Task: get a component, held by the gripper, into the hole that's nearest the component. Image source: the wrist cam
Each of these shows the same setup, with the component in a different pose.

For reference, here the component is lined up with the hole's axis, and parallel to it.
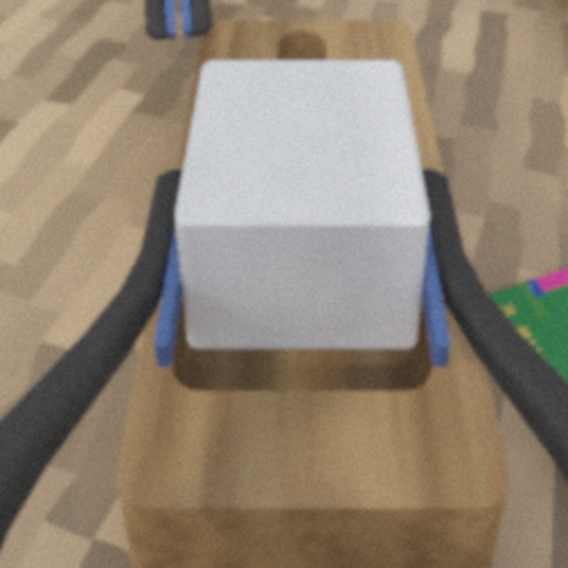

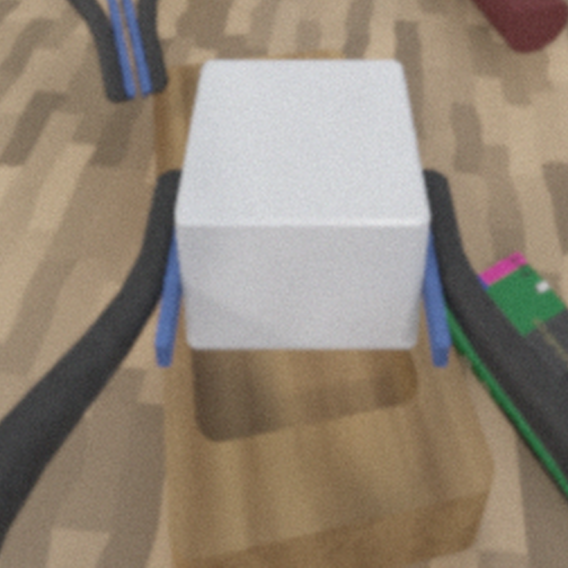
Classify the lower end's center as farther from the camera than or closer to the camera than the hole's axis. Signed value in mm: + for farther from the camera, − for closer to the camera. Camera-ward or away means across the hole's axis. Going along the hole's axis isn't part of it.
-7.3
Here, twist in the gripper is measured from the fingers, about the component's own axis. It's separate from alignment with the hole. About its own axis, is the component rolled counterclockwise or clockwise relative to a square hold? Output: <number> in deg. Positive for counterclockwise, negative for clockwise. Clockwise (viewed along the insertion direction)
0
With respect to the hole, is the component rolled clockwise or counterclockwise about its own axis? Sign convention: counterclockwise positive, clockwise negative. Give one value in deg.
-11
